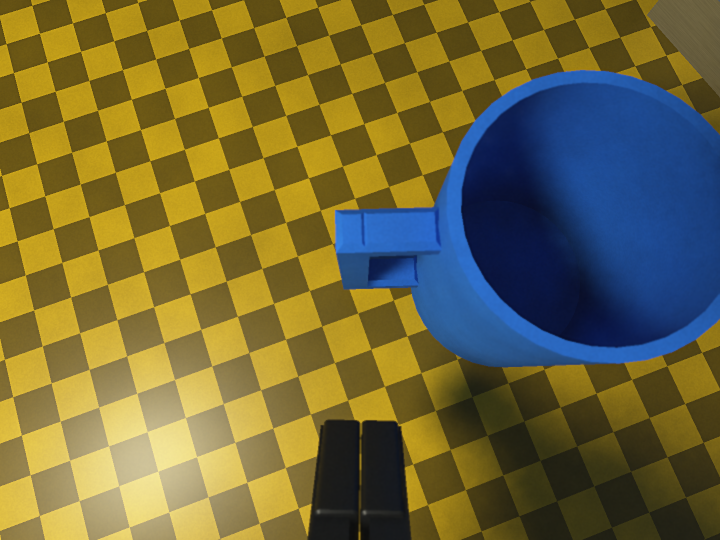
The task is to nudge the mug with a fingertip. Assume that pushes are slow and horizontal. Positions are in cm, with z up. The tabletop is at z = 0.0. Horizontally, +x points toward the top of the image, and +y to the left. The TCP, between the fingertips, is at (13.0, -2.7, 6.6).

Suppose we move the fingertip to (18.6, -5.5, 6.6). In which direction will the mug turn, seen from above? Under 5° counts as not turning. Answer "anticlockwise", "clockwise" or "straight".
clockwise

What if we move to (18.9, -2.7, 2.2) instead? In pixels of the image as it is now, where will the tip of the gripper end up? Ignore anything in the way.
(360, 270)

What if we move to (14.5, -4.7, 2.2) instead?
(417, 388)

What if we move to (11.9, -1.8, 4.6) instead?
(331, 480)
